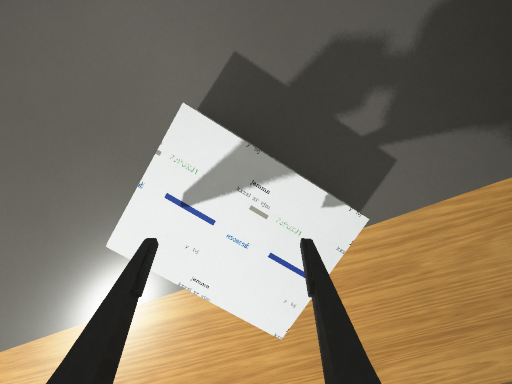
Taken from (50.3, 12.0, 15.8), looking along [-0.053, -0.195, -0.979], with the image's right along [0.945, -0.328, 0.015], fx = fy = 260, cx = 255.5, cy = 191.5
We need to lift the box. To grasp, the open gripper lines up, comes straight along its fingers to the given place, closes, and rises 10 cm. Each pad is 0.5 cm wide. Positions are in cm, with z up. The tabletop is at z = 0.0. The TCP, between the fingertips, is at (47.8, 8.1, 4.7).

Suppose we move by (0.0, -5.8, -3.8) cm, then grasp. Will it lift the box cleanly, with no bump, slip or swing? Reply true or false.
false

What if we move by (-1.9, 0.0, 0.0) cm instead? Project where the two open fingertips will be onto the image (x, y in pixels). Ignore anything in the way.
(118, 254) and (259, 254)

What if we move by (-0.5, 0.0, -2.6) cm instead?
(166, 225) and (283, 225)

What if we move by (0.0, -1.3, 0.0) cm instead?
(168, 265) and (308, 265)

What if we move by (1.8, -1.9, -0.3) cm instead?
(212, 261) and (348, 261)

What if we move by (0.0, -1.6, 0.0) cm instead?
(171, 272) and (309, 272)

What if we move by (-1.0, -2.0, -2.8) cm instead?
(173, 258) and (285, 258)
